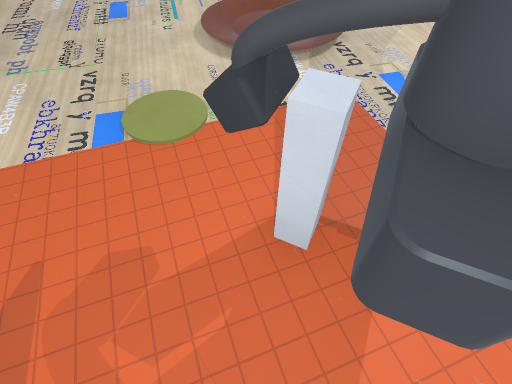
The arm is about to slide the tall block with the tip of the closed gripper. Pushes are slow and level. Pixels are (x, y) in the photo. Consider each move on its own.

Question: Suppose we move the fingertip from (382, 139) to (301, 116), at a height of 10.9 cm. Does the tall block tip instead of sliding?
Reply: Yes

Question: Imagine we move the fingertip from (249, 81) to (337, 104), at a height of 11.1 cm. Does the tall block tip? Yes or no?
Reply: Yes
